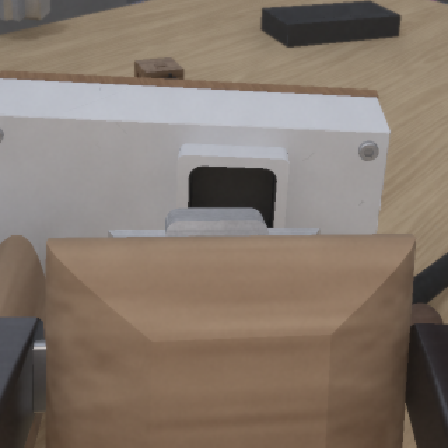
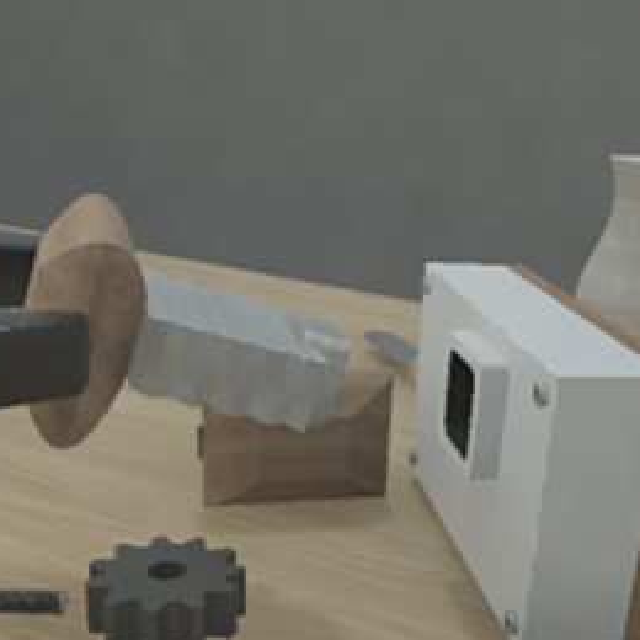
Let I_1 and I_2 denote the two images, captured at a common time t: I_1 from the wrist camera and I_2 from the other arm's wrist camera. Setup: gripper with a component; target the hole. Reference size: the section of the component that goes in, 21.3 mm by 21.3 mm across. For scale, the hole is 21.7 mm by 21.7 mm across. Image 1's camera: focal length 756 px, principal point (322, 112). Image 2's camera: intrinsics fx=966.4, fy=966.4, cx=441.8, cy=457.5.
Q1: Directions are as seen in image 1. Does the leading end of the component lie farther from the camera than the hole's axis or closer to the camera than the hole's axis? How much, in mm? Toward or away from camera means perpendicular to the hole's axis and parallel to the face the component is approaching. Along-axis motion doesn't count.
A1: Closer, 5.9 mm
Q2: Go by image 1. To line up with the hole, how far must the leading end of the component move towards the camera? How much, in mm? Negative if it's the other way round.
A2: -5.9
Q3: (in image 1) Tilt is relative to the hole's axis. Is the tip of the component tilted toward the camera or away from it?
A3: away
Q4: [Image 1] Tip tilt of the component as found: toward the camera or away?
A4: As found, the tip is tilted 16.3° away from the camera.
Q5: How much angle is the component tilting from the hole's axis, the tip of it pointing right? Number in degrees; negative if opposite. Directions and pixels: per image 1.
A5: -5.1
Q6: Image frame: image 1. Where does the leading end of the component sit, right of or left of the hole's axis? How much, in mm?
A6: Left, 3.7 mm
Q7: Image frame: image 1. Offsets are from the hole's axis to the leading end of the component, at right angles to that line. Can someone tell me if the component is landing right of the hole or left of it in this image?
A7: It's landing left of it.
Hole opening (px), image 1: (231, 205)
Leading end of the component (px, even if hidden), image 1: (213, 253)
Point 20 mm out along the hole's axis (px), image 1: (229, 248)
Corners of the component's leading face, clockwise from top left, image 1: (167, 209), (260, 208), (256, 295), (165, 298)
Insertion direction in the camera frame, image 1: [-0.09, -0.40, 0.91]
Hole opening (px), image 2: (458, 403)
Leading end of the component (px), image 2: (328, 374)
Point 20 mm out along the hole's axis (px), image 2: (376, 403)
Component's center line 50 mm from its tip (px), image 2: (107, 317)
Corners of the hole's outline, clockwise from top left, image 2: (450, 347), (475, 374), (466, 462), (443, 429)
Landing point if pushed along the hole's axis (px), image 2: (456, 375)
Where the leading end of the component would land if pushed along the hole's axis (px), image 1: (218, 185)
